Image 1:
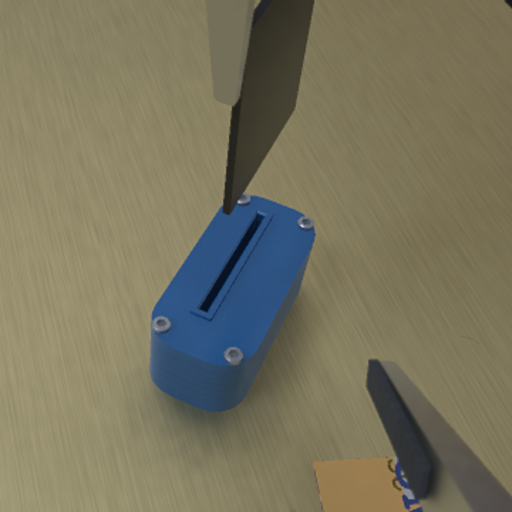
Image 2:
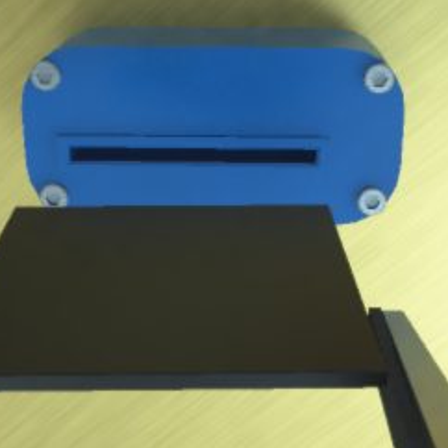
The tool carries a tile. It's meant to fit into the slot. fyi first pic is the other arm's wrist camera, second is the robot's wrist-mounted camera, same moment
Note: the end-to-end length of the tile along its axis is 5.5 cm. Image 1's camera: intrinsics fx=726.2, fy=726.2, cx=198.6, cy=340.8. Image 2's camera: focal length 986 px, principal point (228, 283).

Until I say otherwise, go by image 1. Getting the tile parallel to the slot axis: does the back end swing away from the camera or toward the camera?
Away

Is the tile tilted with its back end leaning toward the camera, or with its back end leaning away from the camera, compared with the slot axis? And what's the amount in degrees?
3° toward

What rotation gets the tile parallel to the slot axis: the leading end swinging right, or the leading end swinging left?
Left

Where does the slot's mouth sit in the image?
(234, 258)

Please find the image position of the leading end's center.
(260, 158)

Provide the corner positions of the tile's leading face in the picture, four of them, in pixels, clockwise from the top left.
(288, 107), (294, 109), (229, 216), (222, 213)

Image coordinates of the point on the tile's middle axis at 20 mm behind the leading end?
(268, 100)

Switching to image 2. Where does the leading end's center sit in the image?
(172, 211)

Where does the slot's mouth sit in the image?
(192, 156)

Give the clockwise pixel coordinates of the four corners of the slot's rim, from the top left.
(68, 147), (316, 150), (316, 164), (69, 161)

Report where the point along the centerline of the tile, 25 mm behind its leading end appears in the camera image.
(167, 273)

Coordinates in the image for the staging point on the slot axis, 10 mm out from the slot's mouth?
(188, 169)

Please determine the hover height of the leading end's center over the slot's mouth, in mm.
44.0

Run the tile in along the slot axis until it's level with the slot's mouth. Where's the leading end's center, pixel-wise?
(192, 142)

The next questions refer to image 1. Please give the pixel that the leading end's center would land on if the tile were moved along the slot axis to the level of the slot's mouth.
(241, 262)
